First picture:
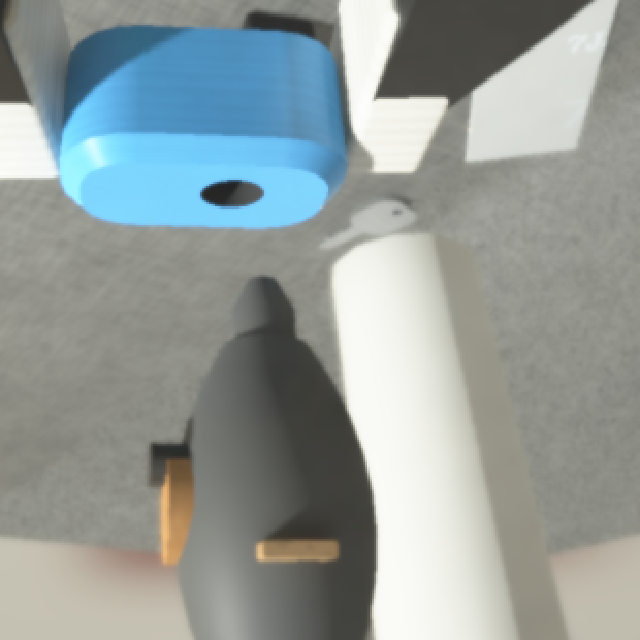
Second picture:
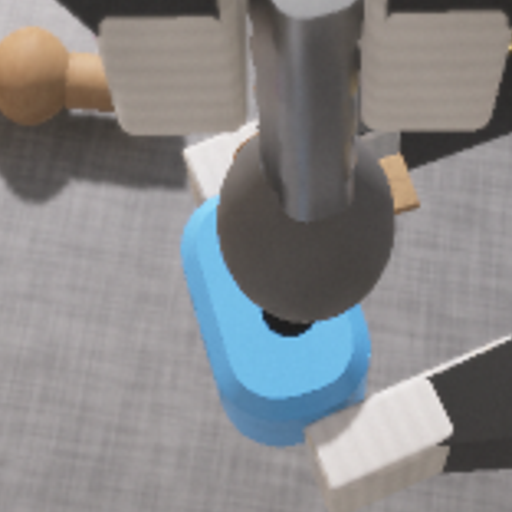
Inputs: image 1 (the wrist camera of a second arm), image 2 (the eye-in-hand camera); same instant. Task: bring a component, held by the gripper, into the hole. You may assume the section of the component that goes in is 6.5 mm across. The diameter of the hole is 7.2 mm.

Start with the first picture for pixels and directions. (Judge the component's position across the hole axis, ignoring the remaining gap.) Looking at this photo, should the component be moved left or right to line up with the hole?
It should be moved left.
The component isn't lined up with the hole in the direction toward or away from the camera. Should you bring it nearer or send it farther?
Farther
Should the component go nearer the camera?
No
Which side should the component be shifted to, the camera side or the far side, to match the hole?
The far side, 1 mm.
